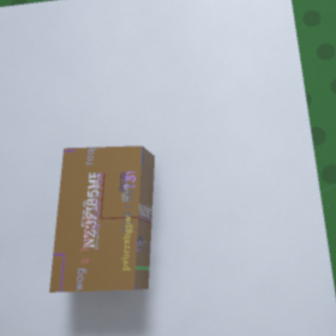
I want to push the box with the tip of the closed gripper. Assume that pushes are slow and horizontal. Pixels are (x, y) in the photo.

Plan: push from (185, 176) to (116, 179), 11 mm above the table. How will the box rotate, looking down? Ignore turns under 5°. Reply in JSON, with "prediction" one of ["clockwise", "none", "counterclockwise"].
{"prediction": "counterclockwise"}
